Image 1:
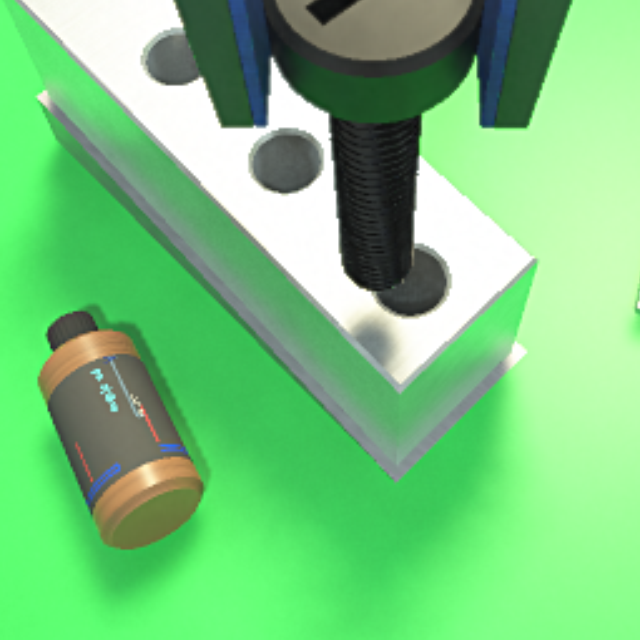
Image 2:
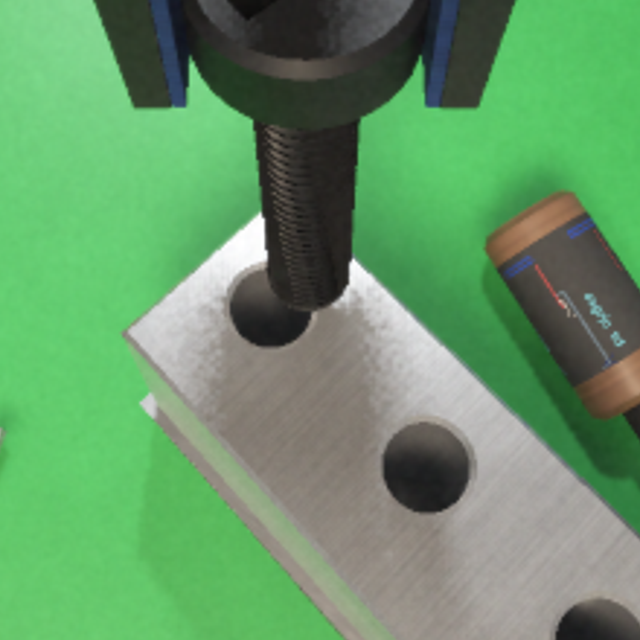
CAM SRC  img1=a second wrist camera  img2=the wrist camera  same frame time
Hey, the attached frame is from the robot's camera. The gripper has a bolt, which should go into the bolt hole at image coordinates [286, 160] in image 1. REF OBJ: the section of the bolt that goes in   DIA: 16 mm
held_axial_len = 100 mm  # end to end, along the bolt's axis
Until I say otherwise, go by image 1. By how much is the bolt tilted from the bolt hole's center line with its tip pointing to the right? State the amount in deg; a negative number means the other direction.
0
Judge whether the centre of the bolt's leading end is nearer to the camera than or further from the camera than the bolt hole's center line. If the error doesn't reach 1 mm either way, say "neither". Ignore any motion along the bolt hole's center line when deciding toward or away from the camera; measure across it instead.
Nearer
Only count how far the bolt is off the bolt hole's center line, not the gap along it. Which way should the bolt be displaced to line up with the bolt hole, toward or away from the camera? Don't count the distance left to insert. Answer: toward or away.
away
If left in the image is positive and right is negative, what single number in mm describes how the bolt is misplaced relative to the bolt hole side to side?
-19 mm
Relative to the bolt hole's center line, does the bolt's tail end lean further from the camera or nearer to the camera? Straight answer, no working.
Nearer
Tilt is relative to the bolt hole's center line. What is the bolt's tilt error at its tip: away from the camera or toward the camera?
The tip is off by 2° away from the camera.
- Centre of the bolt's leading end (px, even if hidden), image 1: [376, 258]
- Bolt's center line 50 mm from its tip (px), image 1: [375, 149]
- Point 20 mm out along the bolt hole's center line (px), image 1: [279, 117]
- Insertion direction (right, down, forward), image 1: [0.00, 0.54, 0.84]
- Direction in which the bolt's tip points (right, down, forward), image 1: [0.00, 0.51, 0.86]
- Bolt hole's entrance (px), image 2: [426, 465]
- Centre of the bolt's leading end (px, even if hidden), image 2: [308, 273]
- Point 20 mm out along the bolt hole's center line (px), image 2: [436, 444]
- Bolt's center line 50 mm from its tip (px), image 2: [307, 154]
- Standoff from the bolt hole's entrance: 15 mm
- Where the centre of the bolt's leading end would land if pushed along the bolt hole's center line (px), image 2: [309, 297]
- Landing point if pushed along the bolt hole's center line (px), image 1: [376, 286]
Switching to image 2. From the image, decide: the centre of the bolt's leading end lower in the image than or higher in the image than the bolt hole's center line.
Higher
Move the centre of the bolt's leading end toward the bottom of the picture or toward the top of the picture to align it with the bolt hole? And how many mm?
Down, 33 mm
